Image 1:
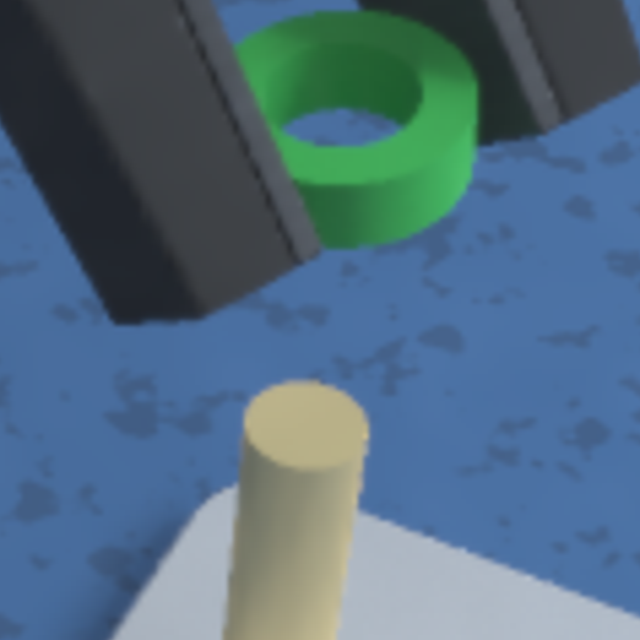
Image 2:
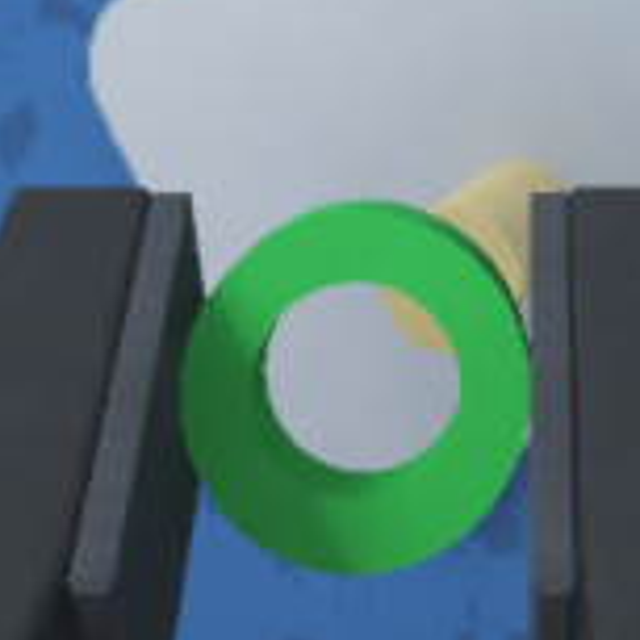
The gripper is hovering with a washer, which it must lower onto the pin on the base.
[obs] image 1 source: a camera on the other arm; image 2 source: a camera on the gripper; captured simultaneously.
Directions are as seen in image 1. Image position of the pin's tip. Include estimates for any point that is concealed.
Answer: (306, 424)
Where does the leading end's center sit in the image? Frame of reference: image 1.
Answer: (340, 160)
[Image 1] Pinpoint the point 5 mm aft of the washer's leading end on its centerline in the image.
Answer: (341, 112)
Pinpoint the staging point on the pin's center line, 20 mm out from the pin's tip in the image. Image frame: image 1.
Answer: (328, 252)
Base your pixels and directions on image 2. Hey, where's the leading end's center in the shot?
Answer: (365, 367)
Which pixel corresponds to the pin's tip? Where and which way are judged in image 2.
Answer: (450, 282)
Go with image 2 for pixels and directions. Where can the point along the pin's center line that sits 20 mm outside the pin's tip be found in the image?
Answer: (405, 326)
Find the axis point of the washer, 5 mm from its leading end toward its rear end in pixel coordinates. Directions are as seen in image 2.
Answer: (358, 384)
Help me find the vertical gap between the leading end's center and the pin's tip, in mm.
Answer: 28.2
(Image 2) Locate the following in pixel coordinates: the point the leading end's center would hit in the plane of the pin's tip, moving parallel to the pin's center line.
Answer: (437, 296)
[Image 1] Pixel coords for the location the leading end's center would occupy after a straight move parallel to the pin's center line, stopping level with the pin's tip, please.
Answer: (308, 412)
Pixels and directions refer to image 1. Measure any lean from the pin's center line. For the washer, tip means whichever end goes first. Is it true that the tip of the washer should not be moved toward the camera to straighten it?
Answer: No
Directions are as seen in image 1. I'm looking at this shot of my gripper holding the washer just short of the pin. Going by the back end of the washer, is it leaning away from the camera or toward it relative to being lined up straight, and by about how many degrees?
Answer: Toward the camera, 4°
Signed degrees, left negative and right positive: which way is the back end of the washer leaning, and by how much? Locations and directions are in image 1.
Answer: -5°
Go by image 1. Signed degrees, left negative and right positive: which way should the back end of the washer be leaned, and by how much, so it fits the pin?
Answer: +5°
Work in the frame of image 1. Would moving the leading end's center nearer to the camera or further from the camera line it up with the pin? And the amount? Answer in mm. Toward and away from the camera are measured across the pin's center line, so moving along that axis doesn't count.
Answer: 1.5 mm nearer
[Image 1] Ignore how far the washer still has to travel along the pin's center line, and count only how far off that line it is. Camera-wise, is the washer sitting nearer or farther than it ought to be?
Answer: farther
